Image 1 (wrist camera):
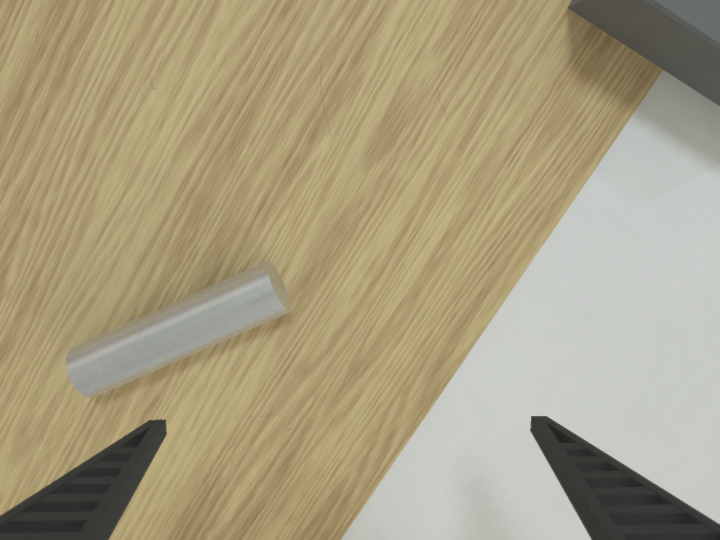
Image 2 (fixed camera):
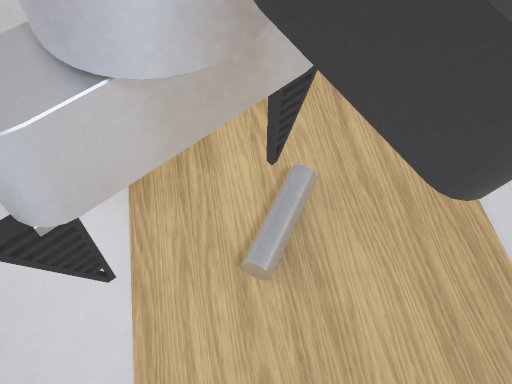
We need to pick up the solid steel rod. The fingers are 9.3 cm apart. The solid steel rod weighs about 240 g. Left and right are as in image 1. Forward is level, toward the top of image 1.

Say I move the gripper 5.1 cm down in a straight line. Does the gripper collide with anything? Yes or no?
No
